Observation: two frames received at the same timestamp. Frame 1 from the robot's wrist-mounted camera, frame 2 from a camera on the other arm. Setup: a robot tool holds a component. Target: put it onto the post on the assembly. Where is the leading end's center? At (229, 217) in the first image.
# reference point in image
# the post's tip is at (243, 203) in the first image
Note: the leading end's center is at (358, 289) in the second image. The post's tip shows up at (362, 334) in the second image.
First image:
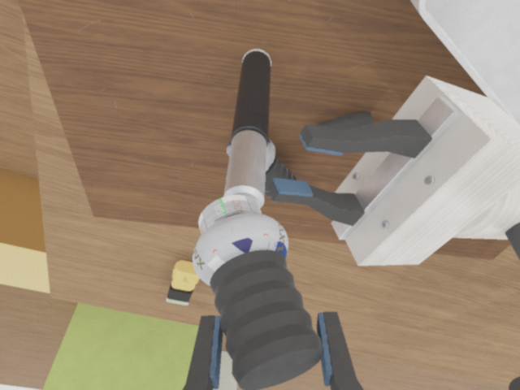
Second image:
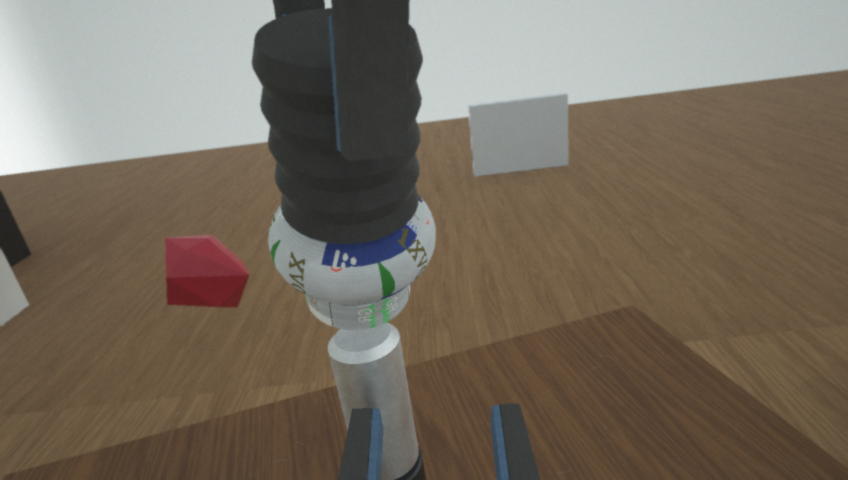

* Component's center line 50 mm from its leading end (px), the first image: (267, 328)
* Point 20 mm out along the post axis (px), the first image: (240, 240)
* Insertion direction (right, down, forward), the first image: [0.04, -0.74, 0.67]
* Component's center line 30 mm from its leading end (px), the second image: (350, 194)
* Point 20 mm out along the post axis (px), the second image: (348, 263)
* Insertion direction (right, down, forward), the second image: [0.12, 0.91, 0.40]
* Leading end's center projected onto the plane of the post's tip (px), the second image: (364, 322)
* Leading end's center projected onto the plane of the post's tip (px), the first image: (231, 199)
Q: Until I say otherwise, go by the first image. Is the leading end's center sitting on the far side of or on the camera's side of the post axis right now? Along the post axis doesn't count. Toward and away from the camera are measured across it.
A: Camera's side
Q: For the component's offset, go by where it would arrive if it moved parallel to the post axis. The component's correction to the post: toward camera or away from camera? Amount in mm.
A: Away from camera, 1.5 mm.
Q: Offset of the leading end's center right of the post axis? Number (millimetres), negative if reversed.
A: -5.4
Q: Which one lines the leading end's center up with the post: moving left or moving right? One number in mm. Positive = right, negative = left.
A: 5.4
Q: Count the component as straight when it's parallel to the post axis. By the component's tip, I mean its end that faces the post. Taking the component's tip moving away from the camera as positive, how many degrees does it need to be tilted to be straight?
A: -3.2°
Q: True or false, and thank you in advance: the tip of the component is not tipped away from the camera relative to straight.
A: False
